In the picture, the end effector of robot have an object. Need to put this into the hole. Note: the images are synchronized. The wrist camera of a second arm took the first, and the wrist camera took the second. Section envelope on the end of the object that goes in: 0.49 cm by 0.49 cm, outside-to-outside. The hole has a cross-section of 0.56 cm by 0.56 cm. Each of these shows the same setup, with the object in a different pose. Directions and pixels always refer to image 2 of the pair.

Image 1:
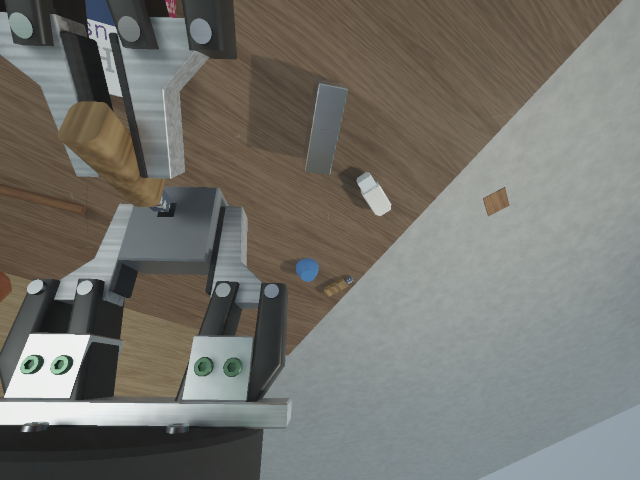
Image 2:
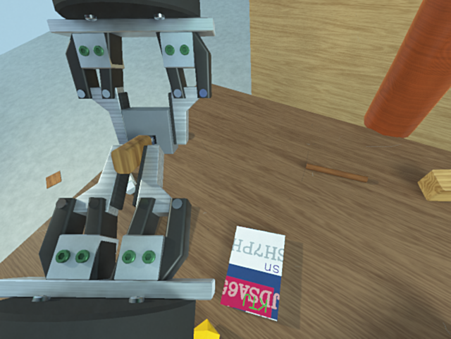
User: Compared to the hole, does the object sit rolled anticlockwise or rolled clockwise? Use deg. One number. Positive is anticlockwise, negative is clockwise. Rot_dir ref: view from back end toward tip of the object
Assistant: 0.0
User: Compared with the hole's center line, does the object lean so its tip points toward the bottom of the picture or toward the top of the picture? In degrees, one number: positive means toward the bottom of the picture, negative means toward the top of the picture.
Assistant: 0.0
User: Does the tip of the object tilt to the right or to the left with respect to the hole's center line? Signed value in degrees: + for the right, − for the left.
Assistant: 0.0
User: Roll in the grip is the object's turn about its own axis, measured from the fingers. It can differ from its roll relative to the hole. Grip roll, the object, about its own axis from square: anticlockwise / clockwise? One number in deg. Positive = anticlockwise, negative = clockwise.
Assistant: 0.0
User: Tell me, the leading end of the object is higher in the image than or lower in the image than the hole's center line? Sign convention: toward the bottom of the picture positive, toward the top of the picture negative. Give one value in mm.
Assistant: 0

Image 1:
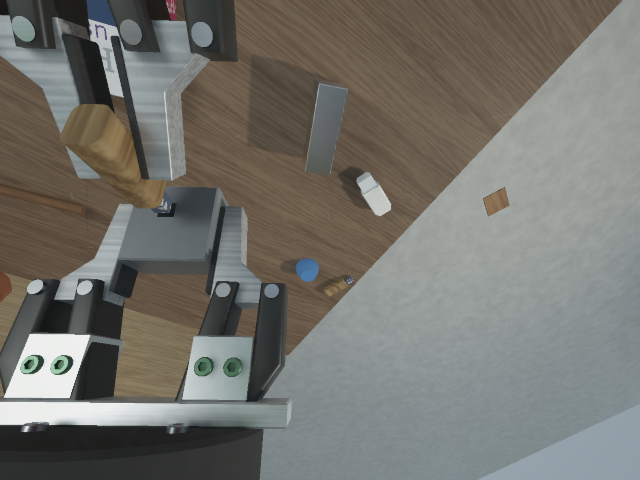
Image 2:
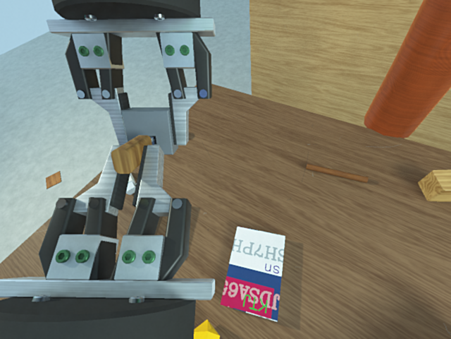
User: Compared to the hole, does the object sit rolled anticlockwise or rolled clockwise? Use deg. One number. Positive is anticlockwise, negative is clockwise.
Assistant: 0.0
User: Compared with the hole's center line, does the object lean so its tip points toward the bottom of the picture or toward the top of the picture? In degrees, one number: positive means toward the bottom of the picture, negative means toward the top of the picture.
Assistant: 0.0
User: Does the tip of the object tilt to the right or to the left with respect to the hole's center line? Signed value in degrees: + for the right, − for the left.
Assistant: 0.0
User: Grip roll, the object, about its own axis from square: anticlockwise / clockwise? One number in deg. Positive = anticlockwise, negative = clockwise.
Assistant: 0.0
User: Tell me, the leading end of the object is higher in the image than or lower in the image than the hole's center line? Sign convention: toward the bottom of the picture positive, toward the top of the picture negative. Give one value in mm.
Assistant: 0
